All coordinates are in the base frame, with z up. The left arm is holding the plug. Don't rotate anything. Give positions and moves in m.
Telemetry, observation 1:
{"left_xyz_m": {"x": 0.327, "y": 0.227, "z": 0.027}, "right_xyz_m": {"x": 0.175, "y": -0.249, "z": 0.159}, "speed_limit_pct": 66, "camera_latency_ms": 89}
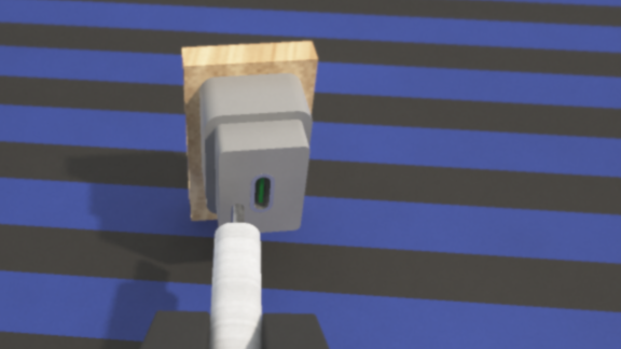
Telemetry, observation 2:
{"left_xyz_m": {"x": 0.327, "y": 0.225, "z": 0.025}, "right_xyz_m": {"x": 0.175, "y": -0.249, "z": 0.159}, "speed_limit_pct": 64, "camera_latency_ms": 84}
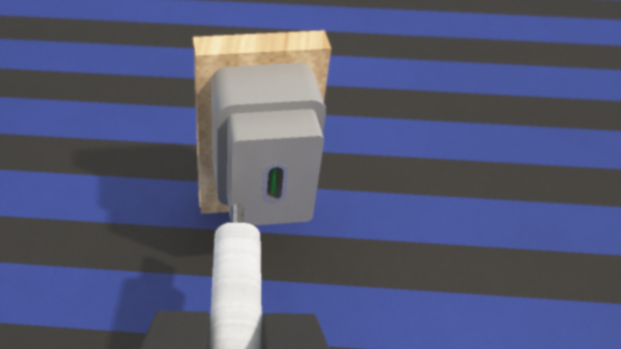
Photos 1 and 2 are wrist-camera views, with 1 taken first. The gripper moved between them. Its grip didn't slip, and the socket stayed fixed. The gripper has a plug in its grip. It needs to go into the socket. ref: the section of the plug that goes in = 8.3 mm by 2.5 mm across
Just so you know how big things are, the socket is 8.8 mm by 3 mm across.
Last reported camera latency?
84 ms
